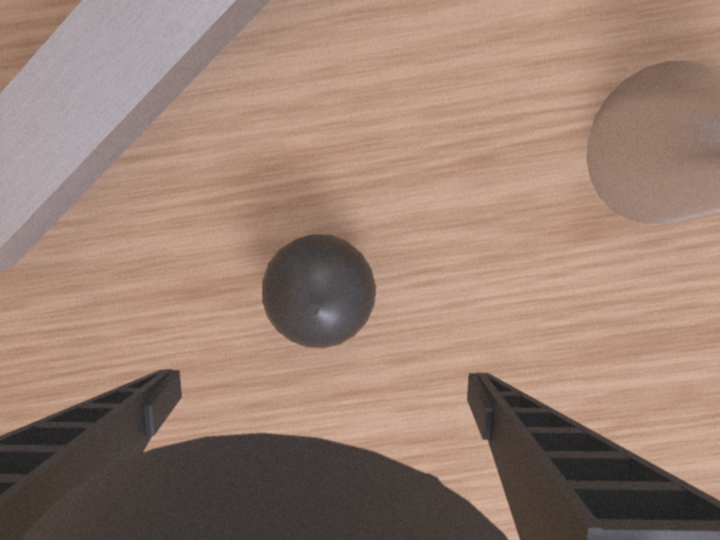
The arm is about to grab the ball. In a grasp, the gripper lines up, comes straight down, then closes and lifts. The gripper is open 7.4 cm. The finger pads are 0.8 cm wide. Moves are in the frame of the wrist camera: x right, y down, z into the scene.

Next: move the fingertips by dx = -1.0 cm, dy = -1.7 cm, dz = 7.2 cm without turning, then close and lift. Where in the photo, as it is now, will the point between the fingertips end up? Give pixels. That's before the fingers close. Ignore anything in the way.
(312, 302)

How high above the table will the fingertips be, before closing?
4.7 cm

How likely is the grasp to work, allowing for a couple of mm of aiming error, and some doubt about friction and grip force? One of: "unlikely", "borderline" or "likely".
unlikely
